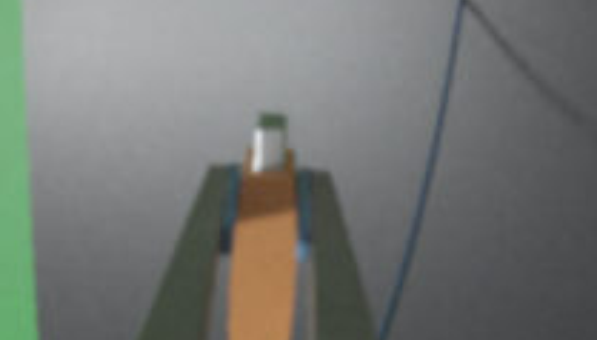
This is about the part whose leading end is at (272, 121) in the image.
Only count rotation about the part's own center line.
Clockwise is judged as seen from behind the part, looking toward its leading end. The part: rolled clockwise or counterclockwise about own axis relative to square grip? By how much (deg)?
Counterclockwise, 0.5°

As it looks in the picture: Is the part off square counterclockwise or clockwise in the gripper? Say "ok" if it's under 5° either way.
ok
